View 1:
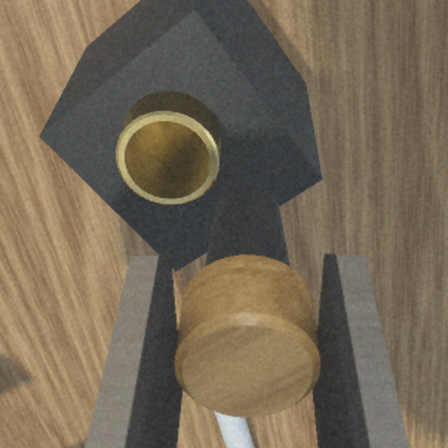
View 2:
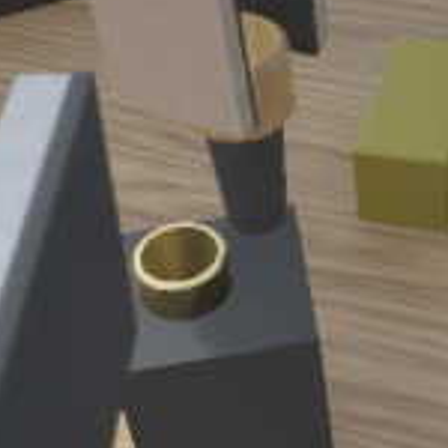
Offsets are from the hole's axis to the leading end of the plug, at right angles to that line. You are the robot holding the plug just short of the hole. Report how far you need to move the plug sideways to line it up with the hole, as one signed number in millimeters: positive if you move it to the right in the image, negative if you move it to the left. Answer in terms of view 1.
-12.9 mm
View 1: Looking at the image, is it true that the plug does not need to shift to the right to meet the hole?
Yes
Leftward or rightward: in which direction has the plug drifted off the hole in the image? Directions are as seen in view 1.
Rightward
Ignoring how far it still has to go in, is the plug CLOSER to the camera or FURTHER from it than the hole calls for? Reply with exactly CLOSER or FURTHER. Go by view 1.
FURTHER
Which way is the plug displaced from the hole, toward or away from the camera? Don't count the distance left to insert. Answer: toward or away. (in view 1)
away
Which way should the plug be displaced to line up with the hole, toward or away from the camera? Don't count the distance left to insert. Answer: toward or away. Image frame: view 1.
toward
